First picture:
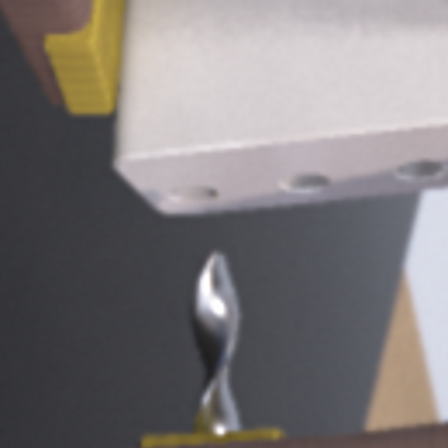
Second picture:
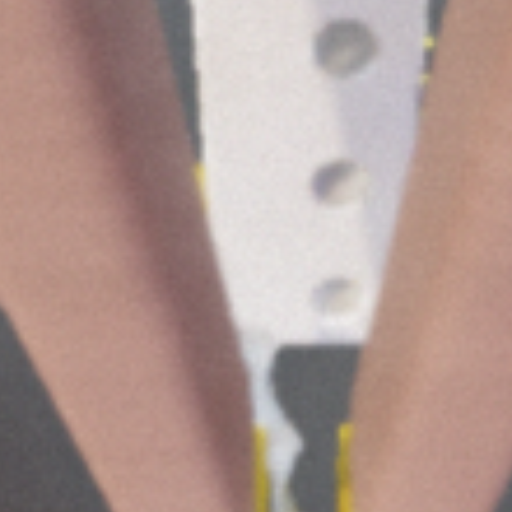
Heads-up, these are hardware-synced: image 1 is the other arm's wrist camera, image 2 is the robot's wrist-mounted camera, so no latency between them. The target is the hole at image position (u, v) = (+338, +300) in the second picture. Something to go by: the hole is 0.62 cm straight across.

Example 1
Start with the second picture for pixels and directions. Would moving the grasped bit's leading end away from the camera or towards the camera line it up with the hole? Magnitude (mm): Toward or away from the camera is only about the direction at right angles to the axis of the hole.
Away, 6.1 mm
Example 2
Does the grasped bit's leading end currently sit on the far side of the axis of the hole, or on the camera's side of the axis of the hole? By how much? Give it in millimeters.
Camera's side, 6.1 mm
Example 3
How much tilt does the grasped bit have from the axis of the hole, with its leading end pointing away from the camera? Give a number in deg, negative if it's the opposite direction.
-1
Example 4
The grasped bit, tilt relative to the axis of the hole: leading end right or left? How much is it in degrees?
Left, 9°
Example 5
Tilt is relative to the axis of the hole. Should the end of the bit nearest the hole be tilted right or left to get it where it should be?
right
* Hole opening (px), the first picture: (192, 194)
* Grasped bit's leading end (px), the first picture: (214, 257)
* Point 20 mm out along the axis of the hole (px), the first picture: (188, 342)
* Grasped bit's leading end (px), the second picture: (251, 334)
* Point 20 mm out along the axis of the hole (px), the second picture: (340, 427)
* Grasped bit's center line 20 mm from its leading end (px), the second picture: (278, 475)
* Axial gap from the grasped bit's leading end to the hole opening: 12.3 mm
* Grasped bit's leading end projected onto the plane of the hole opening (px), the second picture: (252, 257)
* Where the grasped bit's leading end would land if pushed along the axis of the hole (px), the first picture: (215, 163)
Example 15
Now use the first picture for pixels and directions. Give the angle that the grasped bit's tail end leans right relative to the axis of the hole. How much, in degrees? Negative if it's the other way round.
2
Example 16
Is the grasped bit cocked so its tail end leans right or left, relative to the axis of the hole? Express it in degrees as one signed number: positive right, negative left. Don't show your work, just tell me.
2
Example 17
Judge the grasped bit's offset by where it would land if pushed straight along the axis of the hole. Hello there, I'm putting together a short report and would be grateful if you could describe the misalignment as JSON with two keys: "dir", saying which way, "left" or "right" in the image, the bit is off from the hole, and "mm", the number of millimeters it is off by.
{"dir": "right", "mm": 2.9}
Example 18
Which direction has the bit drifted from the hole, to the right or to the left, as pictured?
It has drifted to the right.
